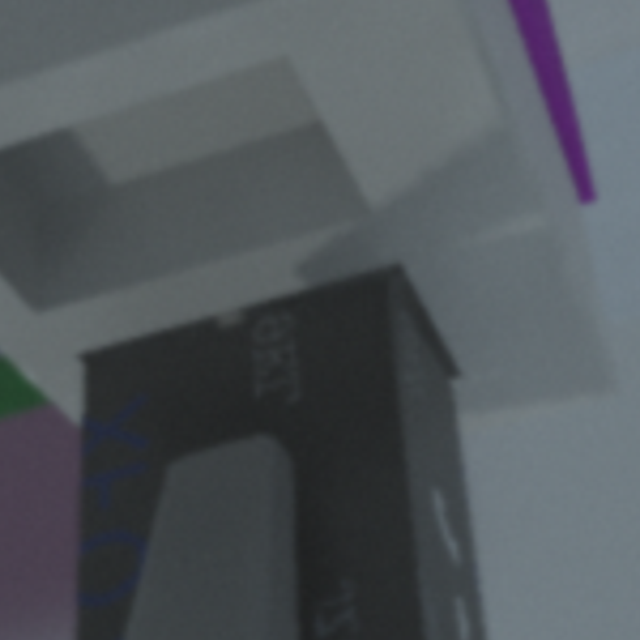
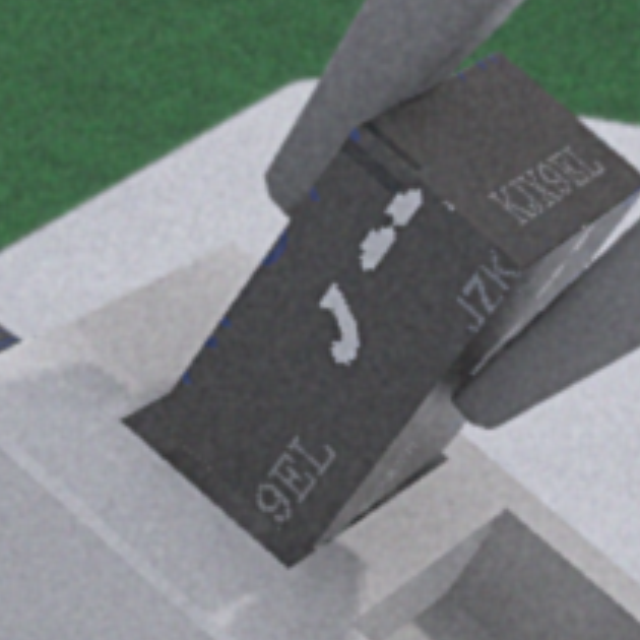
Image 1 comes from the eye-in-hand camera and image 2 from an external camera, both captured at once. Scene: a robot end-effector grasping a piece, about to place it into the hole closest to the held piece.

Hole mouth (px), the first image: [274, 365]
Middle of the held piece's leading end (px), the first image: [272, 376]
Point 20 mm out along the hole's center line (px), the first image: [289, 548]
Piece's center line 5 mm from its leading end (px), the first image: [274, 419]
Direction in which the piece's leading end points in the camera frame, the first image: [-0.05, -0.82, 0.57]
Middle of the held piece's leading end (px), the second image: [305, 432]
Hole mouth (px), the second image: [290, 440]
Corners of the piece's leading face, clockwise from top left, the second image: [152, 416], [304, 321], [446, 447], [306, 556]
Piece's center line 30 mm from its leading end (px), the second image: [469, 209]
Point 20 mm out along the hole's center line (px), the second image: [388, 288]
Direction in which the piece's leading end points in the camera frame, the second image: [-0.50, 0.72, 0.48]
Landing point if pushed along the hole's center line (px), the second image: [297, 445]
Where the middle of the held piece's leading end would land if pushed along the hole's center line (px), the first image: [270, 361]
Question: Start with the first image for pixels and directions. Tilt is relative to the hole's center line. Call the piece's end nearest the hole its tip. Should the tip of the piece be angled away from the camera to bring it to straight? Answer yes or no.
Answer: no
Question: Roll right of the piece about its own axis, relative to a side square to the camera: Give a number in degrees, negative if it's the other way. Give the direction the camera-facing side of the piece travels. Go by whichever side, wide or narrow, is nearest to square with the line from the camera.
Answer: -21.9
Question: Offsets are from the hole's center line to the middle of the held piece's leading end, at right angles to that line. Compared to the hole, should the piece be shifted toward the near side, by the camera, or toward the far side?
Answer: Toward the far side, 0.8 mm.
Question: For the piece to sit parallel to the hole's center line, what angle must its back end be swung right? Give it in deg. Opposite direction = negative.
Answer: 1.4
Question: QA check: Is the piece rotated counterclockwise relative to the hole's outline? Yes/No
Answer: Yes
